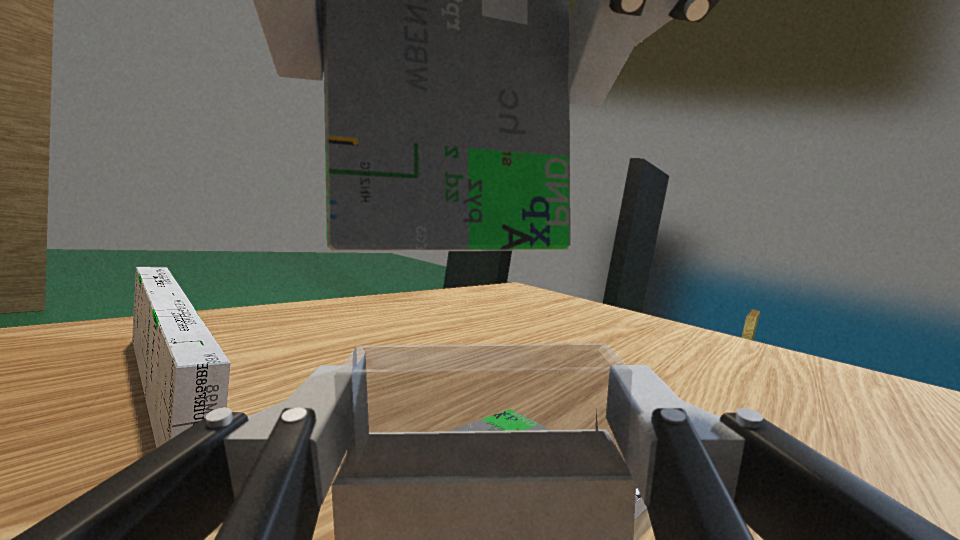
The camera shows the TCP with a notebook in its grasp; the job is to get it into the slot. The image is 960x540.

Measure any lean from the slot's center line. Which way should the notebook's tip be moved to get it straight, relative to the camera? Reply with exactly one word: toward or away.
away
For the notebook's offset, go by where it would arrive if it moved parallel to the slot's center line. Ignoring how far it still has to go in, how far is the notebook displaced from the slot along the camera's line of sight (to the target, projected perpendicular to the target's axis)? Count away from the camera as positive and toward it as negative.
+6.2 mm
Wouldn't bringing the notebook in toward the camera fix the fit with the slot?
Yes
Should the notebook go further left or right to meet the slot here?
right
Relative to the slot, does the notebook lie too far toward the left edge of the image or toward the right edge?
It lies too far toward the left edge.
